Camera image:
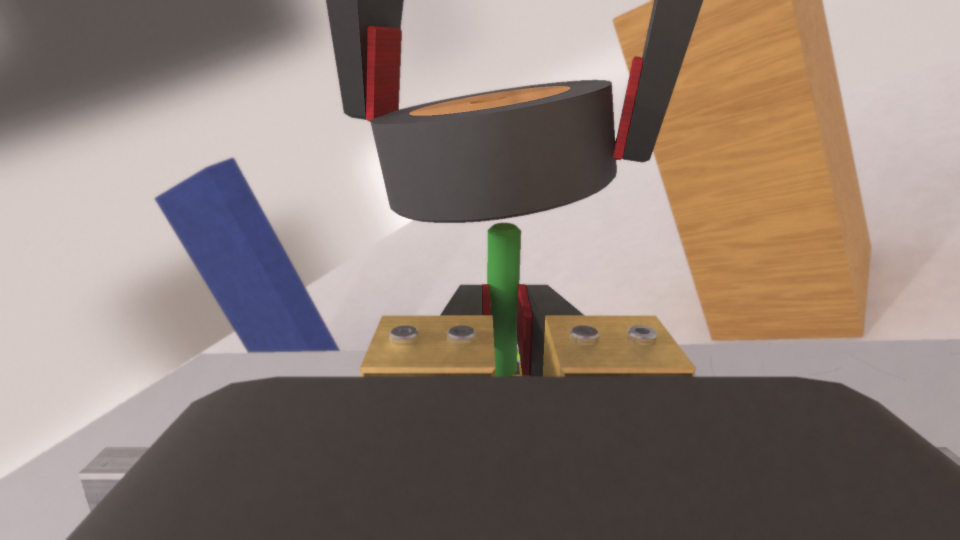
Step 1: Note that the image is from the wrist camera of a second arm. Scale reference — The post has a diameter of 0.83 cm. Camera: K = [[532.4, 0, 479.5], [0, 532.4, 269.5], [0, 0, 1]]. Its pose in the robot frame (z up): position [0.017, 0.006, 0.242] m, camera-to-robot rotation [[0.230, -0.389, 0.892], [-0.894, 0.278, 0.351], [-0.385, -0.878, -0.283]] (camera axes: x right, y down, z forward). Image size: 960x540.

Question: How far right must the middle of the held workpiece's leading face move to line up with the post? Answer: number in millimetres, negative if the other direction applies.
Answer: 0.9
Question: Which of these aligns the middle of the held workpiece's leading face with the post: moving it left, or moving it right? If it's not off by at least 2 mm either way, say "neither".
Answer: neither
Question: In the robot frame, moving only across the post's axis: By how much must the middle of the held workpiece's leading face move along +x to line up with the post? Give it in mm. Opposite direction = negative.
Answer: -0.7
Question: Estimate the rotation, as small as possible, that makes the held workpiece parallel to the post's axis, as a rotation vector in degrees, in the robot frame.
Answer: [9, 1, 0]
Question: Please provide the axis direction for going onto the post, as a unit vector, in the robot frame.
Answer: [0.00, 0.40, -0.92]
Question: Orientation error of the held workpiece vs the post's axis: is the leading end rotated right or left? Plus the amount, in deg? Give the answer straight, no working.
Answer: right, 8.8°
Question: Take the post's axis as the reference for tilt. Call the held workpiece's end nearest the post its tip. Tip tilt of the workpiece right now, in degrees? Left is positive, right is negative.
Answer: -8.8°
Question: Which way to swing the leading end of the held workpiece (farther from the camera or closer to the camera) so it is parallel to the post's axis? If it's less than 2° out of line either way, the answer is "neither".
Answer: neither
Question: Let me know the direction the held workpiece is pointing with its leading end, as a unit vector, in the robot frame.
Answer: [0.02, 0.25, -0.97]
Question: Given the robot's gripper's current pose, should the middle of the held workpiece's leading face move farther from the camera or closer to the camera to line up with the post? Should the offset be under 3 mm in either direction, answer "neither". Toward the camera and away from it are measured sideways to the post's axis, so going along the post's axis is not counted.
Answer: neither
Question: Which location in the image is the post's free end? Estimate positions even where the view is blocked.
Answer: x=504, y=226
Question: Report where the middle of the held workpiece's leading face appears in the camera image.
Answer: x=501, y=186
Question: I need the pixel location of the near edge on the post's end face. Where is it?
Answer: x=504, y=230
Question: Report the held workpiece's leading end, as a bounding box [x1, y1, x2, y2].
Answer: [390, 159, 616, 224]
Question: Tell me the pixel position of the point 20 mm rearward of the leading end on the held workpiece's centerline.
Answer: x=489, y=100
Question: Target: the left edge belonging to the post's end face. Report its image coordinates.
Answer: x=492, y=226
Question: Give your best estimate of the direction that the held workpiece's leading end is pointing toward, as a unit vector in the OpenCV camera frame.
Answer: [0.15, 0.91, 0.38]
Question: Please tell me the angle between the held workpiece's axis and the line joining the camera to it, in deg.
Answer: 76.3°
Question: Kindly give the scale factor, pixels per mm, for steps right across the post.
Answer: 4.1
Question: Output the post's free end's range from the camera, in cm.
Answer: 13.1 cm
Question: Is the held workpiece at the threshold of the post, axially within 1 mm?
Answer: no
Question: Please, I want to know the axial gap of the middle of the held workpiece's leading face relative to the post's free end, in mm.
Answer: 9.7 mm
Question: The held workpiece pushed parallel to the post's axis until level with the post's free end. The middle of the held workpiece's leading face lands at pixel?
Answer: x=500, y=225
